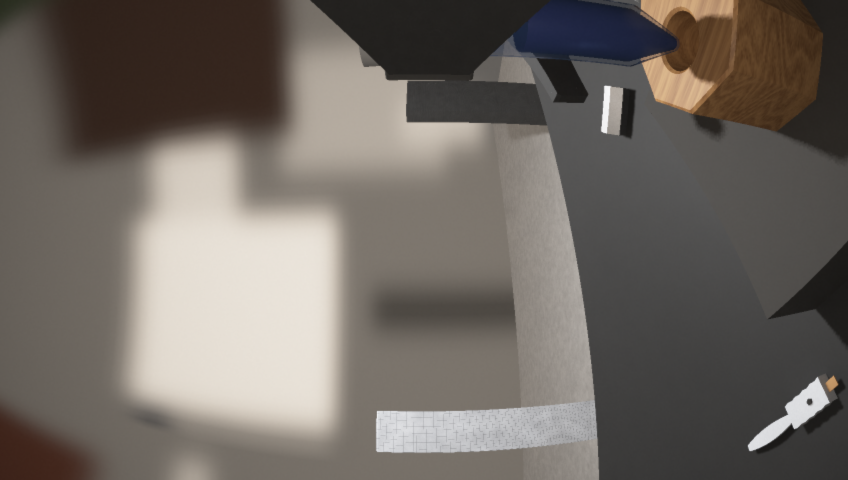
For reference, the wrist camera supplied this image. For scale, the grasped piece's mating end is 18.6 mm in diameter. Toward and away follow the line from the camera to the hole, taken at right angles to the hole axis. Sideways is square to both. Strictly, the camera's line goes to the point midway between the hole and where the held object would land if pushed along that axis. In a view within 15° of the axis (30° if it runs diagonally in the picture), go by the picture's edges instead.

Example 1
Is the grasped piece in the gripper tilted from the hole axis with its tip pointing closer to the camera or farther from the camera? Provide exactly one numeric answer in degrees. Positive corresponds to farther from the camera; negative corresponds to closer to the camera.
2
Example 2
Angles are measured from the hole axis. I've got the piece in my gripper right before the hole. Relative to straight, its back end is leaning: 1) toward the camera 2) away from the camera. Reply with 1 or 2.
1
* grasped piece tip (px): (675, 43)
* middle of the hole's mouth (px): (678, 40)
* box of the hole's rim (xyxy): [661, 9, 696, 70]
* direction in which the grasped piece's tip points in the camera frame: [1.00, -0.04, 0.02]
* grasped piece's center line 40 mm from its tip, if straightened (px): (553, 22)
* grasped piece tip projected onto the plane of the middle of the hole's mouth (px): (677, 44)
